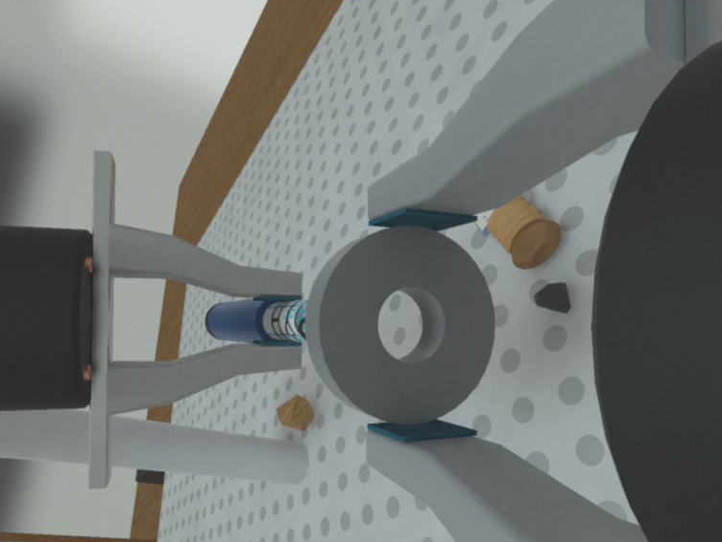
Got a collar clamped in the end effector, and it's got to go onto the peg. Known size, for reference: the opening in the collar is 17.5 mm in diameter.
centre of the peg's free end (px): (317, 320)
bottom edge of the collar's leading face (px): (391, 416)
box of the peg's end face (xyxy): [296, 298, 336, 342]
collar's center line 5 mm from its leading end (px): (401, 324)
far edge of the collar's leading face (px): (469, 324)
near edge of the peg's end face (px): (296, 320)
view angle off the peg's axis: 24°
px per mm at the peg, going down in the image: 2.9
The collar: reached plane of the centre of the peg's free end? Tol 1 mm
no
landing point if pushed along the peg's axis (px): (308, 323)
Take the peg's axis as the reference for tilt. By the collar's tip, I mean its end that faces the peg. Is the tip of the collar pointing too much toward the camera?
No
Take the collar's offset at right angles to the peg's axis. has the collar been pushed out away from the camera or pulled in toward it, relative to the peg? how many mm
pulled in toward the camera, 3.3 mm
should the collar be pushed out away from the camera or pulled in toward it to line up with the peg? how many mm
pushed out away from the camera, 3.3 mm
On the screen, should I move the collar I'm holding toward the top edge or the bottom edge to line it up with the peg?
top
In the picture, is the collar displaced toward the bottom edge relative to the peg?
Yes
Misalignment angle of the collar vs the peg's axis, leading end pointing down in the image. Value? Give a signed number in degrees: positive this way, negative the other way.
0
